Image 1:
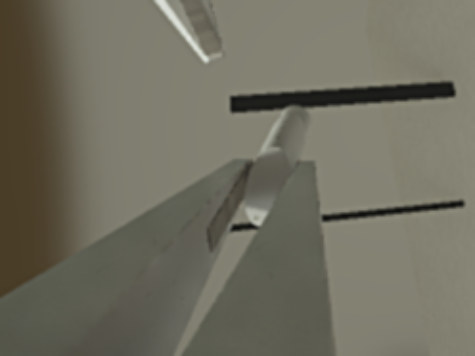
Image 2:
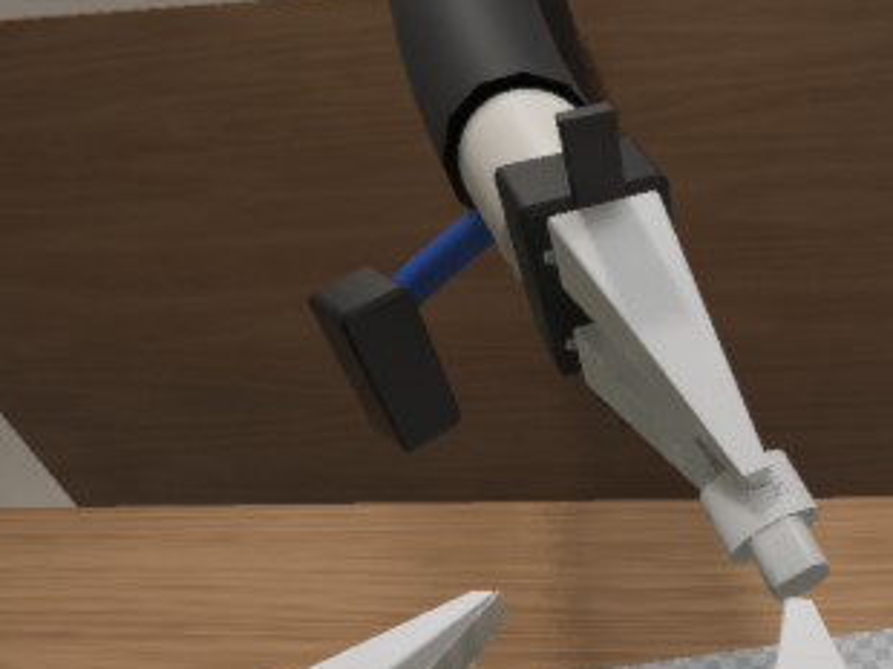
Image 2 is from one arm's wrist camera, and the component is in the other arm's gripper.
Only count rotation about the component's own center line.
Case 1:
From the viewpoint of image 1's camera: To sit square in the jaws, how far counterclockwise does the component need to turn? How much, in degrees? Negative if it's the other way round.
18

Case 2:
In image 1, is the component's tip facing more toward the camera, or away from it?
away
